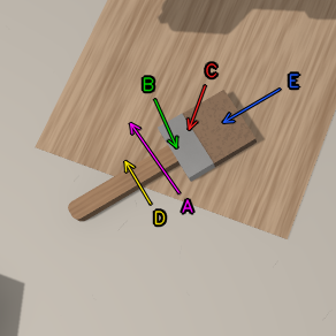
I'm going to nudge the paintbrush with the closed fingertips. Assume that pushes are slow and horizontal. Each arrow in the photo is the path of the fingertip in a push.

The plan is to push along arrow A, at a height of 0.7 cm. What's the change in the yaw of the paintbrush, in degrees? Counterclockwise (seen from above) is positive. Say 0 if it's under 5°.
-42

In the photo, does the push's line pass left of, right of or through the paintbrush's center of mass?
Left of it

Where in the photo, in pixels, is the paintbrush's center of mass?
(177, 152)

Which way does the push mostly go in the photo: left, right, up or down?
up

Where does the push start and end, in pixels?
From (179, 193) to (130, 123)
